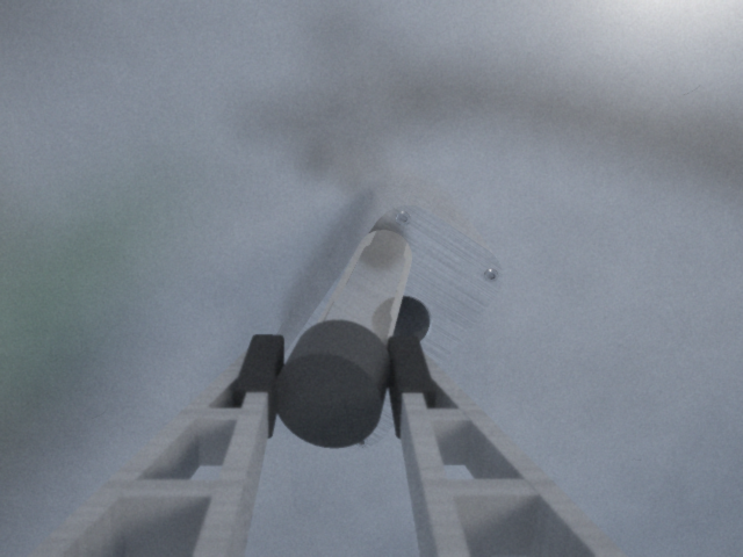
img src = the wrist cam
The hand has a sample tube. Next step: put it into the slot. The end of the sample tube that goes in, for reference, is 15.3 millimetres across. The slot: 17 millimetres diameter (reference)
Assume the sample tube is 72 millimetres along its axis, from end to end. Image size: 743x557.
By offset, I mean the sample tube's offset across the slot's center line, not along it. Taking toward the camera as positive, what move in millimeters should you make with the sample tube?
-23.3 mm
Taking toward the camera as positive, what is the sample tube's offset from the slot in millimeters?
23.3 mm
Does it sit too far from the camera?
No.
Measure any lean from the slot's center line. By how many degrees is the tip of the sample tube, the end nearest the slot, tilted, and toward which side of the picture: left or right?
11° to the right
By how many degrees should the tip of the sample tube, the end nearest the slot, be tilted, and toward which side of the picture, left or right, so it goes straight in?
11° to the left
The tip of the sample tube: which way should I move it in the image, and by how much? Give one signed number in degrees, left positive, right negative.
11°
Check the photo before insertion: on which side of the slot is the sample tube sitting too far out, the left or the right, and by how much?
The left, 0.7 mm
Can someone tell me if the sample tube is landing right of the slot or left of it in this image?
It's landing left of it.
